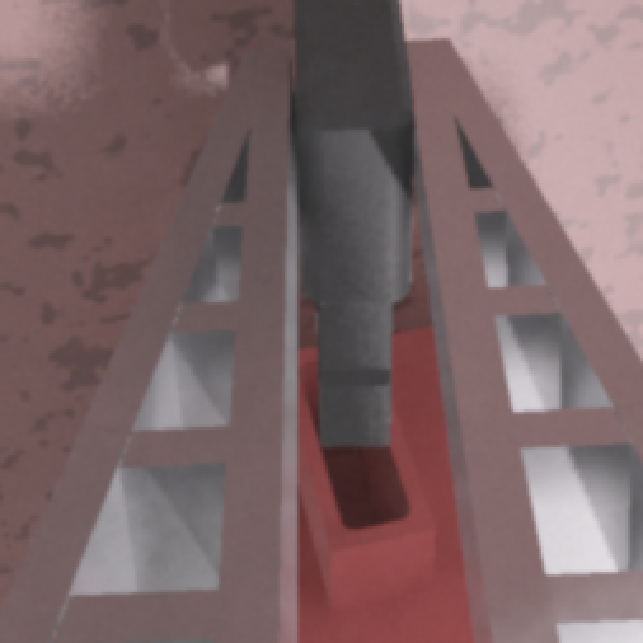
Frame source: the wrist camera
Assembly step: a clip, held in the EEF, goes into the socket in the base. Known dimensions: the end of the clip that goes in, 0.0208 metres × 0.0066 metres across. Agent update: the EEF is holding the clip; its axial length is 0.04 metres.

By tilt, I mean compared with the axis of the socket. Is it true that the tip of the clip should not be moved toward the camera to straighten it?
Yes
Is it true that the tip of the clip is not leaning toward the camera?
No
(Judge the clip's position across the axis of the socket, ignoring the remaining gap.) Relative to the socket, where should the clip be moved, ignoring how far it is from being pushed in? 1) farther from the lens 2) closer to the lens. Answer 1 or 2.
1
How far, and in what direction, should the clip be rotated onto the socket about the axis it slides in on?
12 degrees counterclockwise
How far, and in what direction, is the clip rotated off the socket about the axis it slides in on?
12 degrees clockwise
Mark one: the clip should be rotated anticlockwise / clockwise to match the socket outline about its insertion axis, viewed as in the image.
anticlockwise
